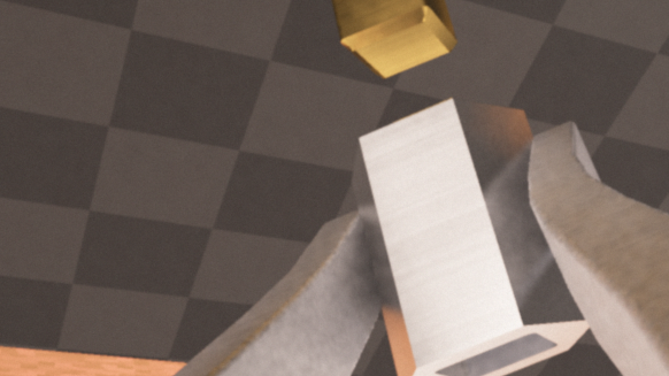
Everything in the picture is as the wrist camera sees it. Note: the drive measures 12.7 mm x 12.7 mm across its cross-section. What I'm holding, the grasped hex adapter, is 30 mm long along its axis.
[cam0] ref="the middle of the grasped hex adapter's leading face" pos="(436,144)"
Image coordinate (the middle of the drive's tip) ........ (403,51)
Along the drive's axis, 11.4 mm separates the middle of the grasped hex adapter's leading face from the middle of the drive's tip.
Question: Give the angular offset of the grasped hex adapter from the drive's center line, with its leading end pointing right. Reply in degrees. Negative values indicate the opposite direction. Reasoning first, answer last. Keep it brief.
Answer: Leading end at (436,144)
30 mm back along its center line: (498,356)
If it were straight, that would be at (494,358)
The difference has a component of 4.3 px right
At about 8.18 px/mm, that's 4.3 / 8.18 = 0.5 mm
Its rear end leans asin(0.5 / 30) = 1° that way, so its leading end points left
Answer: -1
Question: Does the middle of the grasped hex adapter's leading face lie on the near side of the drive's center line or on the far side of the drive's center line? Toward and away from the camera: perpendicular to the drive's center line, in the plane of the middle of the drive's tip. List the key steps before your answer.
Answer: Leading end at (436,144), drive at (403,51)
Gap along the axis ≈ 11.4 mm
Pushed straight on, it lands at (417,74)
Its miss has a component of 26.0 px to the far side
Scale that way ≈ 3.47 px/mm
Offset = 26.0 / 3.47 = 7.5 mm
Answer: far side
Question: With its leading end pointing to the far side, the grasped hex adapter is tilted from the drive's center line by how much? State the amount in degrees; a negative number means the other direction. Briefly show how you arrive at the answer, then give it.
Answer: Leading end at (436,144)
30 mm back along its center line: (498,356)
If it were straight, that would be at (494,358)
The difference has a component of 0.9 px to the near side
At about 1.5 px/mm, that's 0.9 / 1.5 = 0.6 mm
Its rear end leans asin(0.6 / 30) = 1° that way, so its leading end points to the far side
Answer: +1
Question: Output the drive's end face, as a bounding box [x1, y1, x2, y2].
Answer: [351, 19, 452, 79]
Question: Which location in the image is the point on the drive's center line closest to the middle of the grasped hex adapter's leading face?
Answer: (423,124)
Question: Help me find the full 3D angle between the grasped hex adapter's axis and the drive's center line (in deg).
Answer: 1
